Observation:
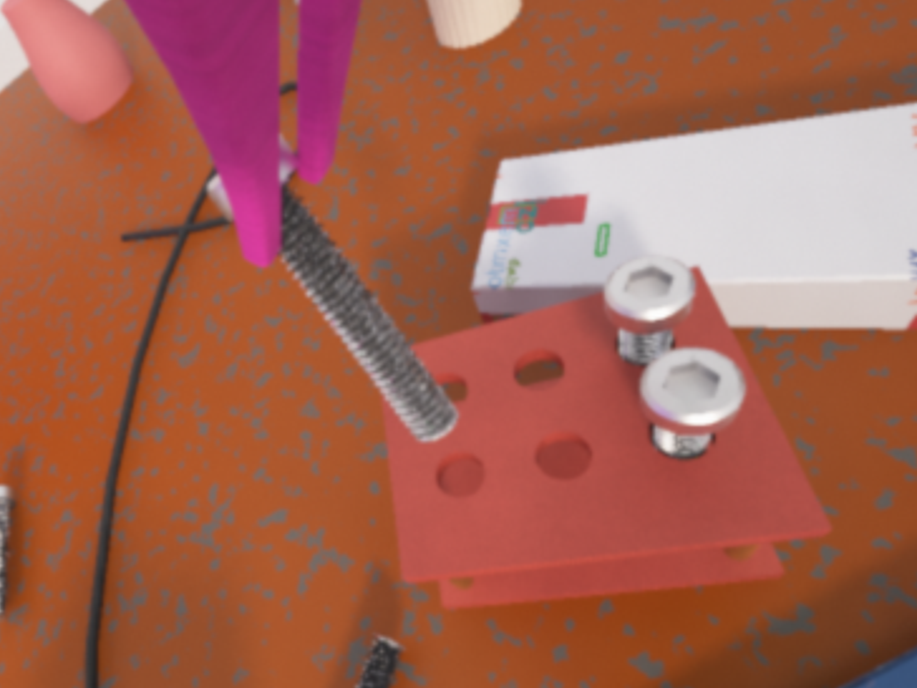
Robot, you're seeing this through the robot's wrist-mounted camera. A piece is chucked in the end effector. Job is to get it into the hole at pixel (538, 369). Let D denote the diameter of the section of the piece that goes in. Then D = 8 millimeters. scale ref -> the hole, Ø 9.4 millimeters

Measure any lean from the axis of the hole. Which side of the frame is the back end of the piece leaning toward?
Left
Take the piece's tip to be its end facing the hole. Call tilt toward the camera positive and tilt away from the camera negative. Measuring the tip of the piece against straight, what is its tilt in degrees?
+31°
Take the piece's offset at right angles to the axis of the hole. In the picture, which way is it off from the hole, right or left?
left
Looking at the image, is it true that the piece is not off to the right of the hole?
Yes
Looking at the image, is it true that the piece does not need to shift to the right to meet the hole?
No
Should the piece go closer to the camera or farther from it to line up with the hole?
Farther
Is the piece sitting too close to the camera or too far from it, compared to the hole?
Too close
